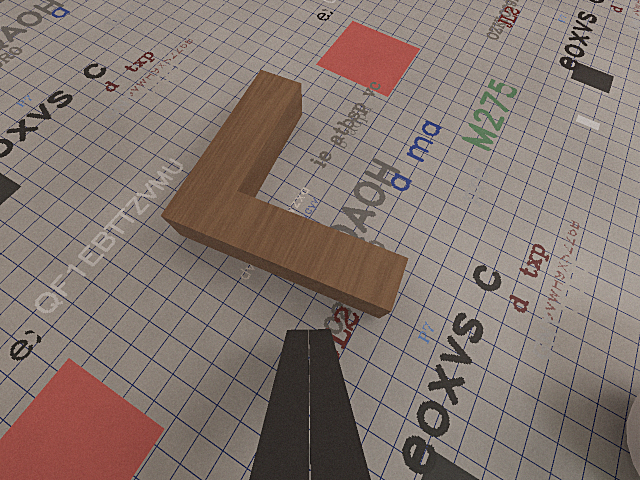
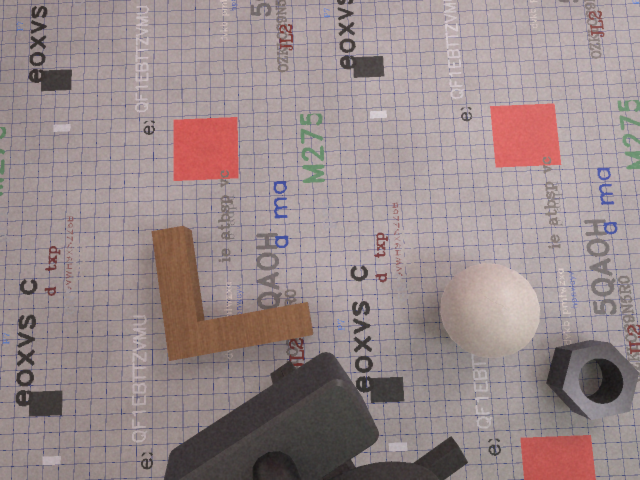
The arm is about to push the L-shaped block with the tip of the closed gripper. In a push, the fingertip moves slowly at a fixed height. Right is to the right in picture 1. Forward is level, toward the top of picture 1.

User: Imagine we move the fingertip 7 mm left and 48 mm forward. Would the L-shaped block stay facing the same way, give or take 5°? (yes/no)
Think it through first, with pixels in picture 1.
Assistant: The push goes from (308, 343) to (293, 211).
In picture 1, it goes mostly up.
The center of mass is at (271, 198).
The push's line passes right of the center of mass.
Pushing up, right of the center of mass, turns it counterclockwise.
Answer: no
